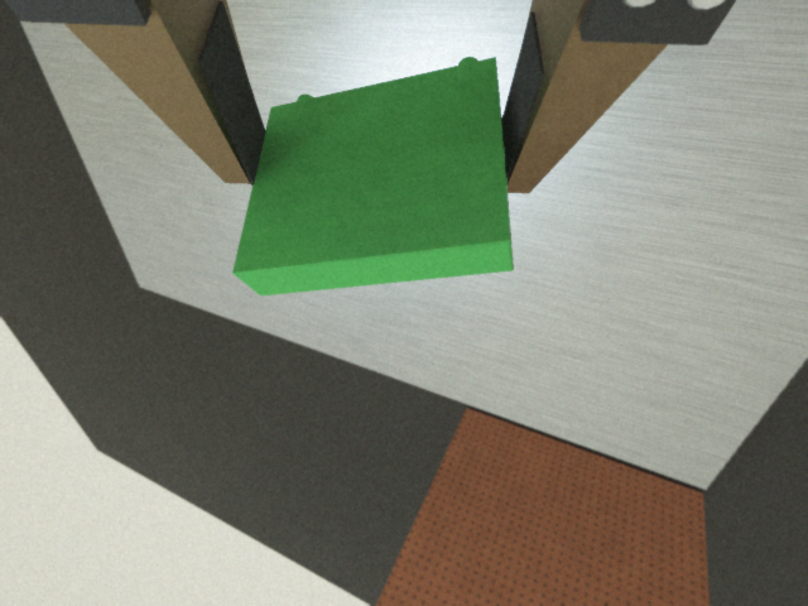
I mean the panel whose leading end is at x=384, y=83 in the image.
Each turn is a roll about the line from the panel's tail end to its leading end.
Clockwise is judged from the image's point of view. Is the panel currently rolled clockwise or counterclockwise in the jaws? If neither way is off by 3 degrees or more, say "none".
Counterclockwise
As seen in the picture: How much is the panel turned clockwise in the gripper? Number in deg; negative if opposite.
-17
